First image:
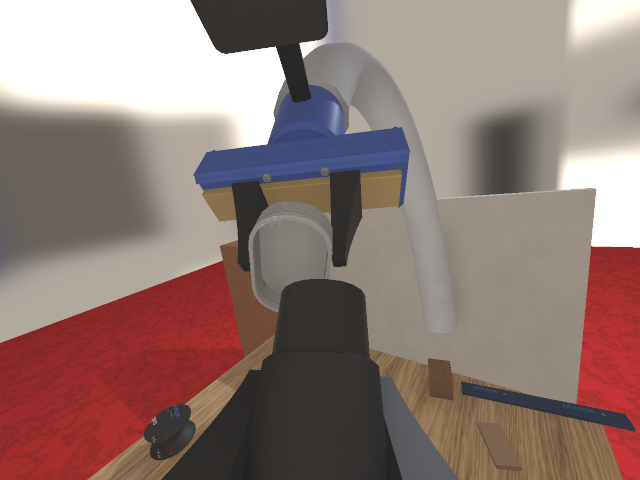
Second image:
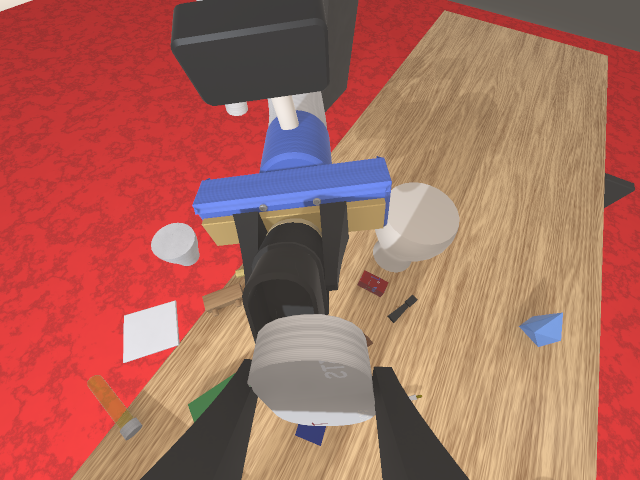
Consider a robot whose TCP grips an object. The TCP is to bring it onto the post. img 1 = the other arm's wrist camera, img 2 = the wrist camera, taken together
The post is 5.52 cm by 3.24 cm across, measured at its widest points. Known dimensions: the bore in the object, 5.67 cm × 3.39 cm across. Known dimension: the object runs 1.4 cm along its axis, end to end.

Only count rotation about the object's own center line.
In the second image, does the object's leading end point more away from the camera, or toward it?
away

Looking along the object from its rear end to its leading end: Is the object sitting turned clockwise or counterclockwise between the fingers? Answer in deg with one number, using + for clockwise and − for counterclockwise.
-12.9

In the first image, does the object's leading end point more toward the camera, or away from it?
toward

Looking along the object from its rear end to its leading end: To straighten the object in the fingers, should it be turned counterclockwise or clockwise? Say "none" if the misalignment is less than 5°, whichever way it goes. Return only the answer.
clockwise

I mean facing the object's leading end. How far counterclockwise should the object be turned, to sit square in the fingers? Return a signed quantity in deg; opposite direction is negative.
+12.9
